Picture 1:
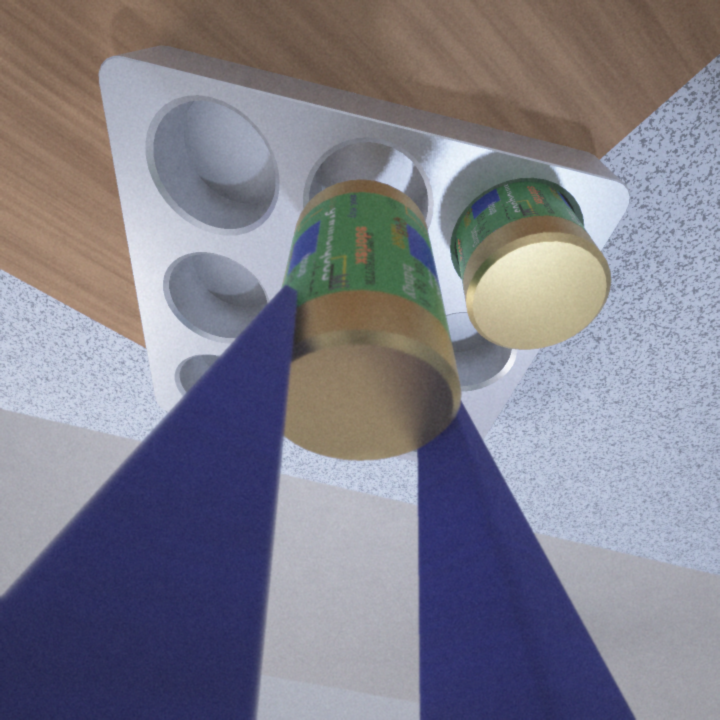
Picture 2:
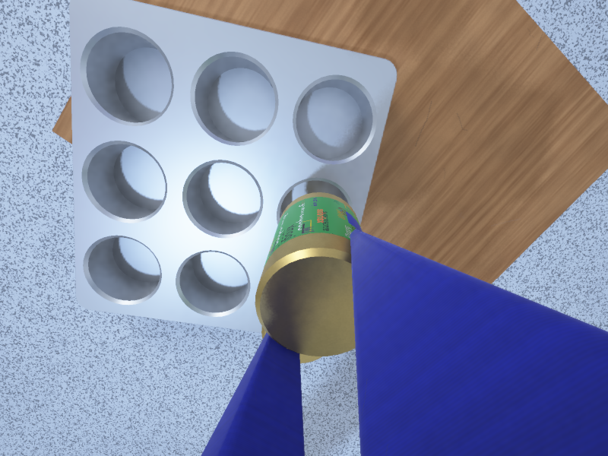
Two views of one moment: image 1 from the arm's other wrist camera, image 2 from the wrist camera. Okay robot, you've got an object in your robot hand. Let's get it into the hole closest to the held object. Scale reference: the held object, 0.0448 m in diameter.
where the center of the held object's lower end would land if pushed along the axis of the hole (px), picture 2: x=314, y=217
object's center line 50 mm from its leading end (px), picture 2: x=319, y=277
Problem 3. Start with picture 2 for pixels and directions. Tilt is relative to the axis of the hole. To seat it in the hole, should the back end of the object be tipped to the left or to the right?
right
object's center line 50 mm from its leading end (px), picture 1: x=360, y=345
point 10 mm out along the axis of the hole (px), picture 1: x=365, y=219
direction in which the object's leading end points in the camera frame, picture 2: [0.03, -0.37, 0.93]
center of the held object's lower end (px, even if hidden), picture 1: x=361, y=243
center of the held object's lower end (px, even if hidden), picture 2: x=318, y=230
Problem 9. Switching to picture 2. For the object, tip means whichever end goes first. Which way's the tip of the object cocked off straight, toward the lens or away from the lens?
Toward
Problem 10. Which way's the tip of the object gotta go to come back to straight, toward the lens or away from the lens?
Away
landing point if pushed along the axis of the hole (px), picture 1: x=368, y=209
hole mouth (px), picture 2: x=315, y=216
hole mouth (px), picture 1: x=367, y=208
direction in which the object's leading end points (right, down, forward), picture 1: [0.00, -0.71, 0.70]
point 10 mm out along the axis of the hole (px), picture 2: x=316, y=220
